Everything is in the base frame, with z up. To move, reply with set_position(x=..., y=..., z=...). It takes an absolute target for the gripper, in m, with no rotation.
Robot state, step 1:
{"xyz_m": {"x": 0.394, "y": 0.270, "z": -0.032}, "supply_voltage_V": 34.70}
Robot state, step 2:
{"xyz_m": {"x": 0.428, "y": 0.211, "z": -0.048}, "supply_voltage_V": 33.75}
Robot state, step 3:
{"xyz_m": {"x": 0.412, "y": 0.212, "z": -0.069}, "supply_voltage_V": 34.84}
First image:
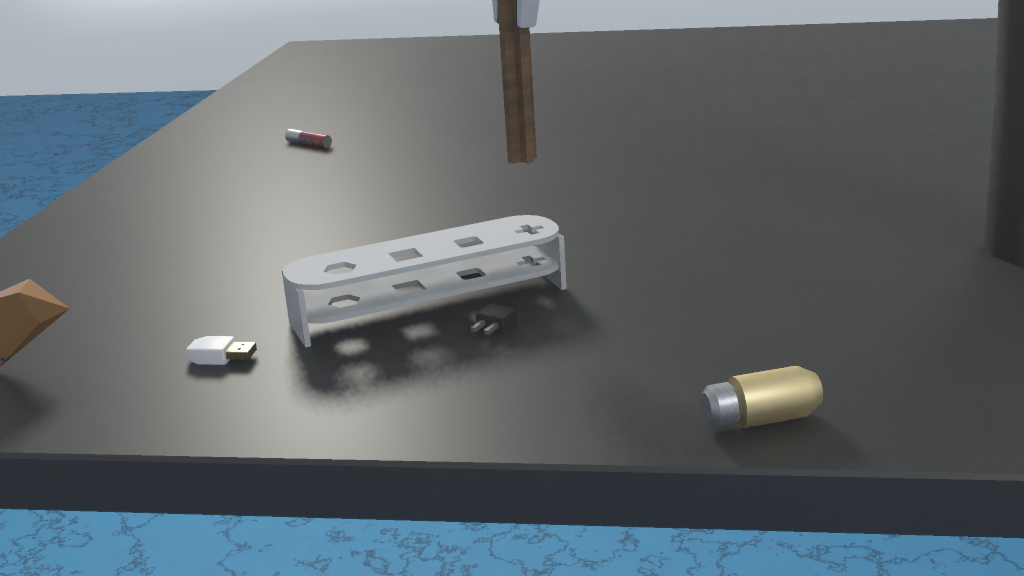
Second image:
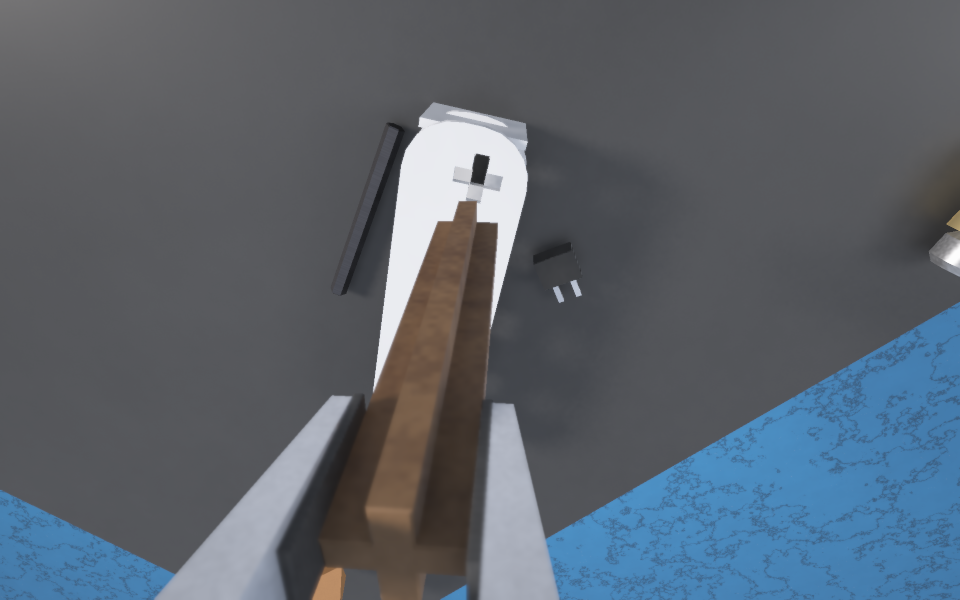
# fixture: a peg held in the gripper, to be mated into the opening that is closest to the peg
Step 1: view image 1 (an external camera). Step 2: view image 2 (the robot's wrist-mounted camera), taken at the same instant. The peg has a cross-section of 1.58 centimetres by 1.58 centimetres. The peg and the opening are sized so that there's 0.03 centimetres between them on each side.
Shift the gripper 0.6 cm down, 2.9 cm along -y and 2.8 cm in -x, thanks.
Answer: set_position(x=0.384, y=0.183, z=-0.075)
